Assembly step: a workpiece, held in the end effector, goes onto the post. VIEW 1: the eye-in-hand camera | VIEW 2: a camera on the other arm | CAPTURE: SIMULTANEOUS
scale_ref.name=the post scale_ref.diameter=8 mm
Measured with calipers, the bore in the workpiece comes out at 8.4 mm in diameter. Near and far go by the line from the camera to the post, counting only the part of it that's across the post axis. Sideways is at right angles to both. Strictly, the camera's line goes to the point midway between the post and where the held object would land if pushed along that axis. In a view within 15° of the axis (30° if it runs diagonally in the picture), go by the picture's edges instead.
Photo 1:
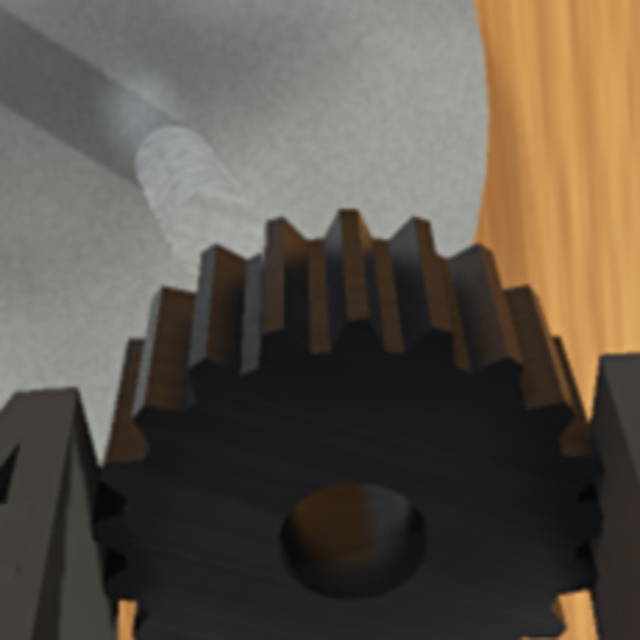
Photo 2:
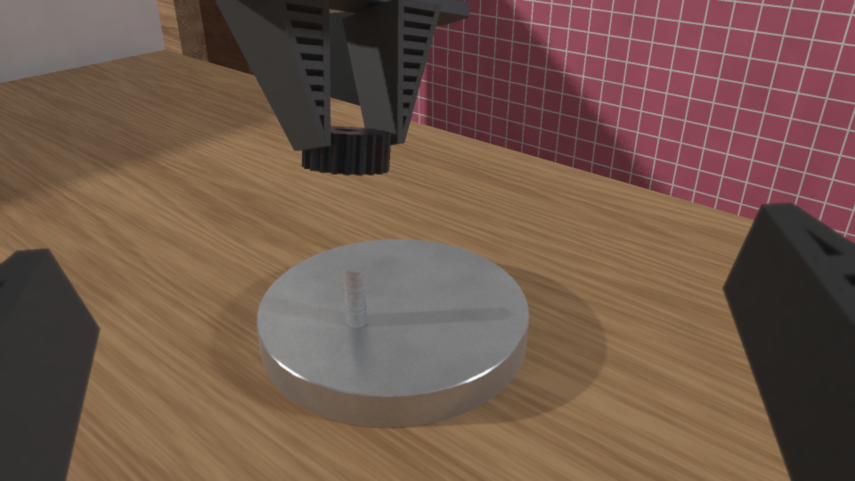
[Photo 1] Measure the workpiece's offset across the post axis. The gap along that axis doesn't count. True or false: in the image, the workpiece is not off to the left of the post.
True
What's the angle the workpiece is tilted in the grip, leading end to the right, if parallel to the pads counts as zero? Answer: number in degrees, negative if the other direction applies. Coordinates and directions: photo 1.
0
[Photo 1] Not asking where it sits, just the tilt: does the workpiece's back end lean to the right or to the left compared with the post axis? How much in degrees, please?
left, 16°
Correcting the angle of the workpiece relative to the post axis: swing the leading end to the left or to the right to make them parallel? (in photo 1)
left
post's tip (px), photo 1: [216, 234]
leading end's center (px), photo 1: [345, 415]
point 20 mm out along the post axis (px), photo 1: [265, 315]
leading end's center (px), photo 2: [345, 168]
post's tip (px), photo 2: [354, 266]
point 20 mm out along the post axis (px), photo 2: [351, 216]
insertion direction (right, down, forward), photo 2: [0.00, 0.87, 0.49]
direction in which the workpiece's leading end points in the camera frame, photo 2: [-0.07, 0.97, 0.24]
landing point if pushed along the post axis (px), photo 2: [351, 267]
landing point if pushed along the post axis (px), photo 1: [229, 233]
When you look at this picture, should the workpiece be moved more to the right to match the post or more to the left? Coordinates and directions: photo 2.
right
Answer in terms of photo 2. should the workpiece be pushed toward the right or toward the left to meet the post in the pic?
toward the right
